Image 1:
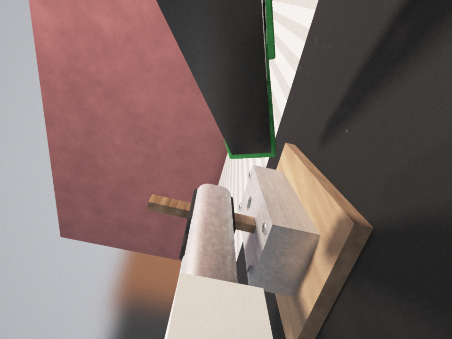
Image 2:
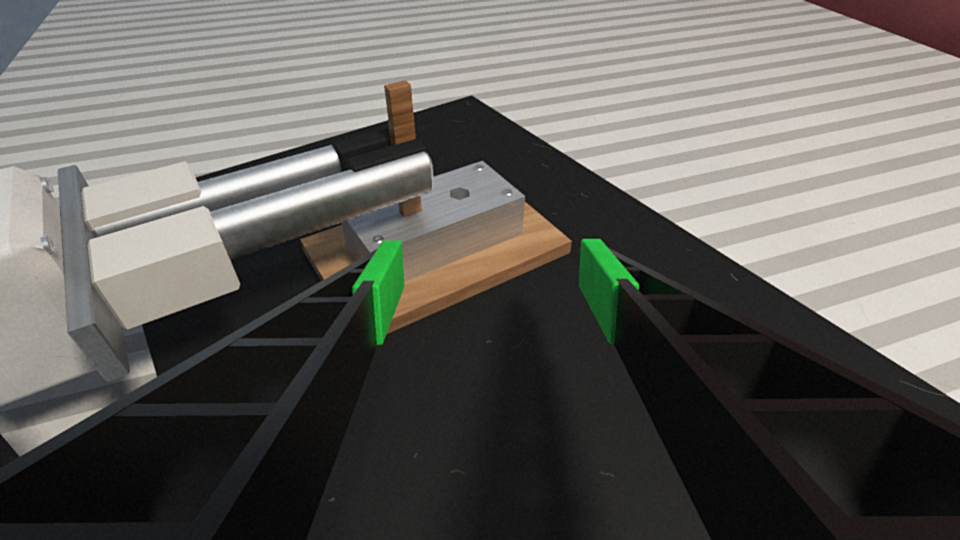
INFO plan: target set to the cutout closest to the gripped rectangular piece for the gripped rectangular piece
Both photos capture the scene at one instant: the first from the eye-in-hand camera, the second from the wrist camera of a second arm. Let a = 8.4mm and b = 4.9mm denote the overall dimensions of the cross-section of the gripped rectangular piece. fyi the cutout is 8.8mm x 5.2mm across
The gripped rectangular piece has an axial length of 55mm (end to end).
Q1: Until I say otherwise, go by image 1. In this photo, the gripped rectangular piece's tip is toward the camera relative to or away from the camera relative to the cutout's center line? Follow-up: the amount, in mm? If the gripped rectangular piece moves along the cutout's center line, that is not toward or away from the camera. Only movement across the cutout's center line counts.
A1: 0.1 mm toward
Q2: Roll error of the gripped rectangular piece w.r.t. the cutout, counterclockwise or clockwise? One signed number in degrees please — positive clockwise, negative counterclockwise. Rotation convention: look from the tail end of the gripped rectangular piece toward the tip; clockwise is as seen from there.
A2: 0
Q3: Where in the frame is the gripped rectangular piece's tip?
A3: (253, 225)
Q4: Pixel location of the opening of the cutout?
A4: (253, 225)
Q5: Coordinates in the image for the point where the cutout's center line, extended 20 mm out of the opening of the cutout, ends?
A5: (216, 217)
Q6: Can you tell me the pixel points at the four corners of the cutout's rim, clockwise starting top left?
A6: (254, 216), (256, 225), (253, 234), (251, 224)
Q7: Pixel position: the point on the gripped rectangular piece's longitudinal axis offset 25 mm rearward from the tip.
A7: (206, 214)
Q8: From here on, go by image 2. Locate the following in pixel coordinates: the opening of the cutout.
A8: (410, 210)
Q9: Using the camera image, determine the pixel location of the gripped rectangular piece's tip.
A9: (410, 210)
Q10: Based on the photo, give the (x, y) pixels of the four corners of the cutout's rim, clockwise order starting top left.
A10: (398, 210), (416, 204), (422, 210), (403, 217)
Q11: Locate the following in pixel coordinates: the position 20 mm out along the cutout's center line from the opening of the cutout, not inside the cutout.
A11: (406, 169)
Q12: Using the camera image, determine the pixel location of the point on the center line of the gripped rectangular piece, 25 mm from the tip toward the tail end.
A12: (405, 158)
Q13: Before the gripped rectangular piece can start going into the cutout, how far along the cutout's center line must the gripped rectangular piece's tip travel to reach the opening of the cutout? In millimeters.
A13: 0.2 mm
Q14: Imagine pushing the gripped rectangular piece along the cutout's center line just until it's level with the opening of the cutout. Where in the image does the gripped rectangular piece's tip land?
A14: (410, 210)
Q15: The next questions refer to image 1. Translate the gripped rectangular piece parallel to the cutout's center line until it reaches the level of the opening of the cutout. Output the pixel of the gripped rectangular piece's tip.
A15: (253, 225)
